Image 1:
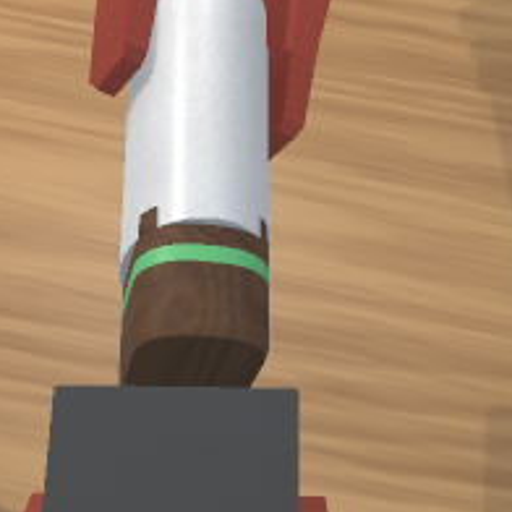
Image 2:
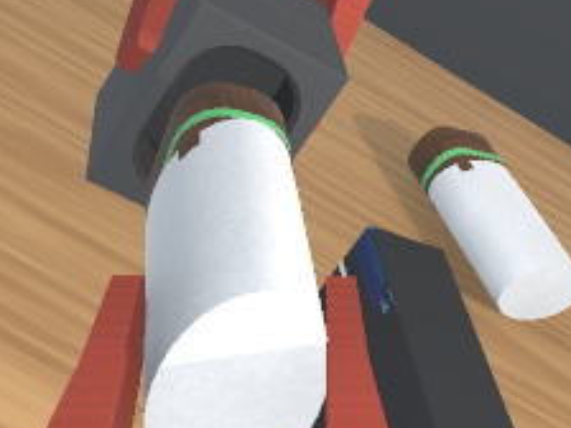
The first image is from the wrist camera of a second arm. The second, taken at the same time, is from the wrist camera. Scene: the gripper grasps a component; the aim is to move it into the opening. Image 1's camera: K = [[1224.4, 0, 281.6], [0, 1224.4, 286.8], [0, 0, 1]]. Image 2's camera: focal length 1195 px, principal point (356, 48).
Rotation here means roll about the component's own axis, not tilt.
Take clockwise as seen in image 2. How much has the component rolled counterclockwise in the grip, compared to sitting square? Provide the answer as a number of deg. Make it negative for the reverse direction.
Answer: -19.7
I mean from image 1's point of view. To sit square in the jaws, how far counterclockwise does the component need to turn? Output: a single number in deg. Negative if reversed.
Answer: -19.7
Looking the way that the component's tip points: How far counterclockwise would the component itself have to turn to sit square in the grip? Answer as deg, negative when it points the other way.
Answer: 19.7
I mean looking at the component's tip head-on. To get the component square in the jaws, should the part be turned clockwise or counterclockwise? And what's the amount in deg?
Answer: clockwise, 19.7°
